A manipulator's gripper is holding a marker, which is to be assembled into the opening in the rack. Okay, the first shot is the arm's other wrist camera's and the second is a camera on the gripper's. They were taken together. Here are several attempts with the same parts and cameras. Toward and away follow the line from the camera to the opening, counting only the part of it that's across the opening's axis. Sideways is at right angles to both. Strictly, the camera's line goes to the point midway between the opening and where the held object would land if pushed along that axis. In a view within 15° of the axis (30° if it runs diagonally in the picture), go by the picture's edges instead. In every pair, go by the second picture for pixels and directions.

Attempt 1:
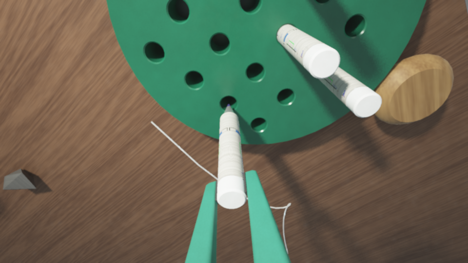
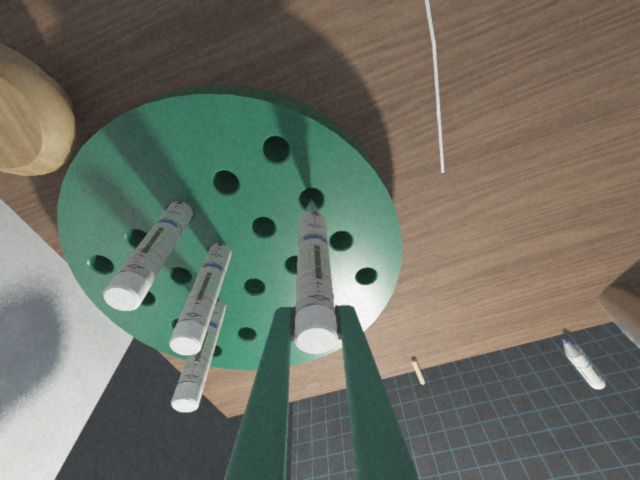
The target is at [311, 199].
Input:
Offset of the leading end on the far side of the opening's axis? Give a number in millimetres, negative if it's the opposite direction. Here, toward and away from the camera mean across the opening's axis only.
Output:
0.0
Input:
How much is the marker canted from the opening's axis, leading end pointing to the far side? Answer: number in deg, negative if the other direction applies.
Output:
0
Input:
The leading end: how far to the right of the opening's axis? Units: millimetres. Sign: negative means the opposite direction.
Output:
0.0
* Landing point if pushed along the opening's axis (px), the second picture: [311, 199]

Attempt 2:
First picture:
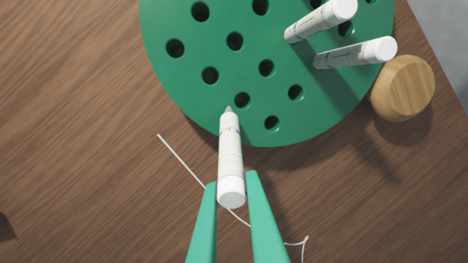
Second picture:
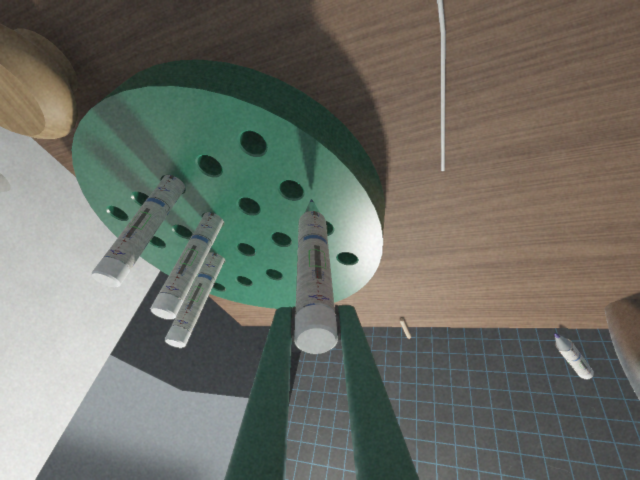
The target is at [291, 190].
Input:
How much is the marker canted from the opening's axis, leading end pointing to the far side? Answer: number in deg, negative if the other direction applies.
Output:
20
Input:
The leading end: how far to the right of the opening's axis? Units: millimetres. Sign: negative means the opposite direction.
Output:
15.1
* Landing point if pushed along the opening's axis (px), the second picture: [312, 195]

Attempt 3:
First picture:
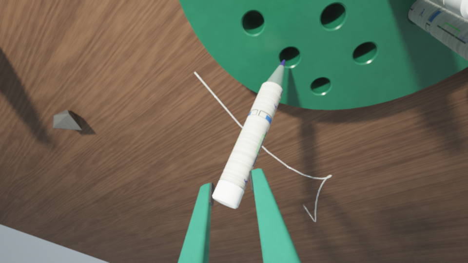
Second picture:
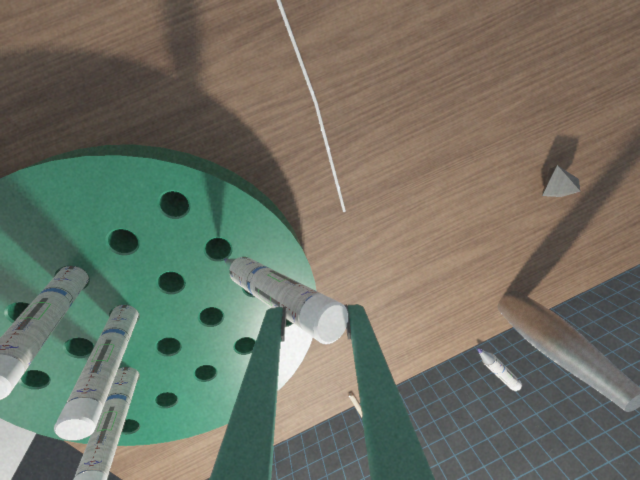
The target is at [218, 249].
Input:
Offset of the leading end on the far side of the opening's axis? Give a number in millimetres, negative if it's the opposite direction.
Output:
2.5
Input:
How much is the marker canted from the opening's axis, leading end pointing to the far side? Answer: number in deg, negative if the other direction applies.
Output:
17
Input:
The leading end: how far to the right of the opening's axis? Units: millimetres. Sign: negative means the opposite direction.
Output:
4.7
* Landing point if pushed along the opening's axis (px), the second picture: [225, 252]

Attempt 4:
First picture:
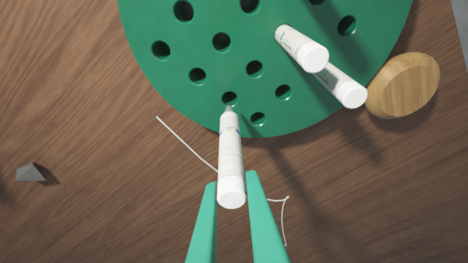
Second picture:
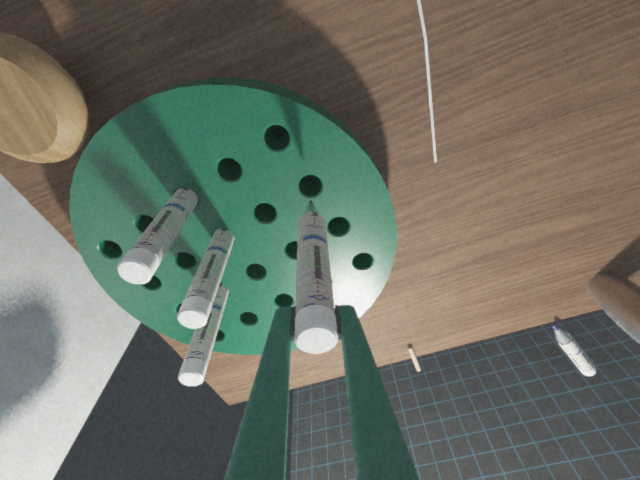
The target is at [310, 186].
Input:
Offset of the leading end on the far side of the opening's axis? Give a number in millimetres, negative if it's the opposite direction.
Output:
3.2
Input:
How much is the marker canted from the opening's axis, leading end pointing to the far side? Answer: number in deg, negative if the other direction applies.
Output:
0
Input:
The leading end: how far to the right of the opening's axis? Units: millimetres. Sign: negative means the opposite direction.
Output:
0.1
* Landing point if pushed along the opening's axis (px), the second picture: [310, 190]

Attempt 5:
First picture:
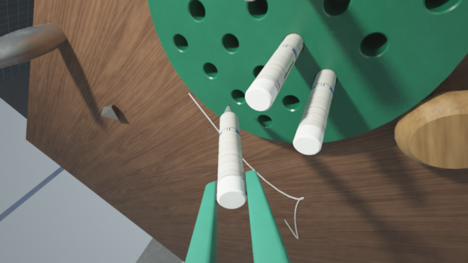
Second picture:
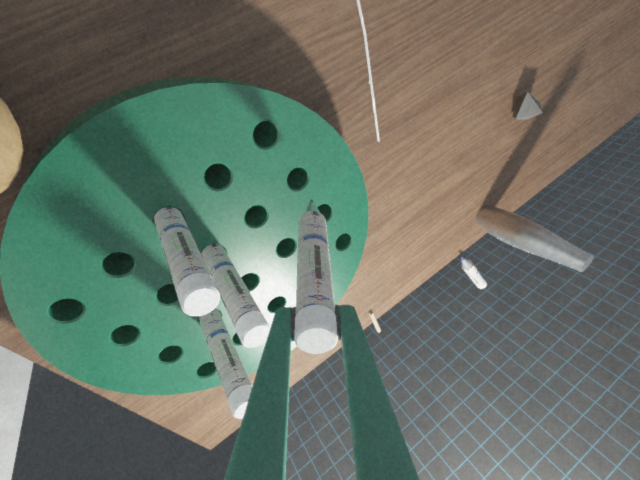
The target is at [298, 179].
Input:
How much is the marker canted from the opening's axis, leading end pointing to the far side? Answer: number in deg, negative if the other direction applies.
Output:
21
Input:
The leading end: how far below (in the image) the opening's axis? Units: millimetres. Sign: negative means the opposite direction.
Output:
6.2
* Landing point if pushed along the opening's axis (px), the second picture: [295, 187]

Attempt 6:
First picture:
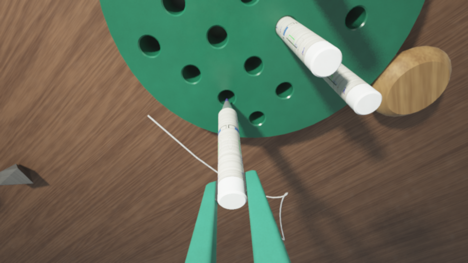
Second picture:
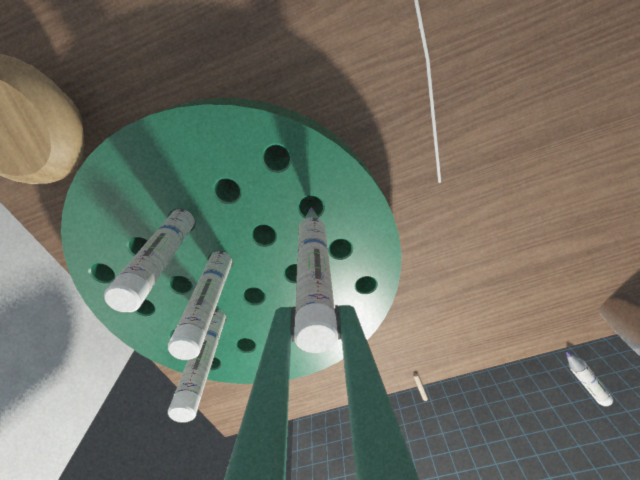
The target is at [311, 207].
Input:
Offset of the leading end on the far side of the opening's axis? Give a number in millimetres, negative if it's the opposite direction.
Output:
0.1
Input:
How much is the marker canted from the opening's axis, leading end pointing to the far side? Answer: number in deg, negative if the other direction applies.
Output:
0
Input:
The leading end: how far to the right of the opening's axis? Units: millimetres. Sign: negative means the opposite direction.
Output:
0.0
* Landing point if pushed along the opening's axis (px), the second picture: [311, 207]
